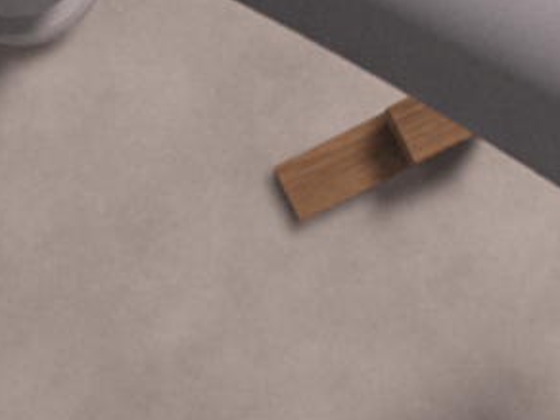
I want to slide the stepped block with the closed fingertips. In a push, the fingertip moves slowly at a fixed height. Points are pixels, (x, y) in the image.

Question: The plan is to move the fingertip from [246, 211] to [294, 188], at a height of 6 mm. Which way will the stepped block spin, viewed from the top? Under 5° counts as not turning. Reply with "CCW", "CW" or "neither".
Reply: neither

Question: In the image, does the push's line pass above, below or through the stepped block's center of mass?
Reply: Through it

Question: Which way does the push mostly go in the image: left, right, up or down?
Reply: right
